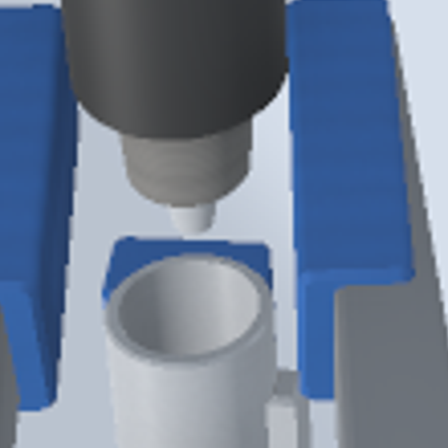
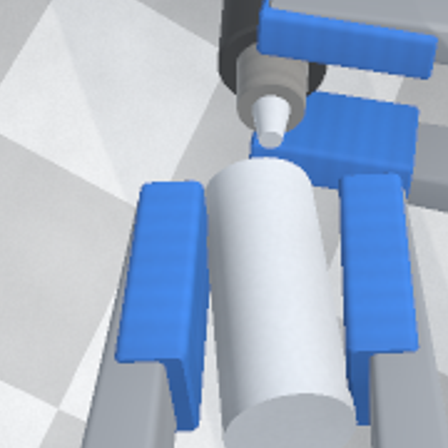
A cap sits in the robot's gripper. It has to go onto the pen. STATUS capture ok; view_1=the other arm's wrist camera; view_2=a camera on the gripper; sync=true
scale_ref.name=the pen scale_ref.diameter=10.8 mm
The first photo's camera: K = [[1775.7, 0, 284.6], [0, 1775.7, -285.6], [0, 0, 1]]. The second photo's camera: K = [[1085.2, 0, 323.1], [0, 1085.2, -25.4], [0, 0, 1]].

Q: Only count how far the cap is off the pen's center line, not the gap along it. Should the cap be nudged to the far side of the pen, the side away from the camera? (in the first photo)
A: No

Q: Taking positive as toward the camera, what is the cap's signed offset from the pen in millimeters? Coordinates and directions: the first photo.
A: -2 mm

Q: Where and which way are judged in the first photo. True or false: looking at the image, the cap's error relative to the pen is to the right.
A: False

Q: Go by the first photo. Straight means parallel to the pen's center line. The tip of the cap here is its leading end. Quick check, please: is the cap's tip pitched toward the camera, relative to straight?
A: No
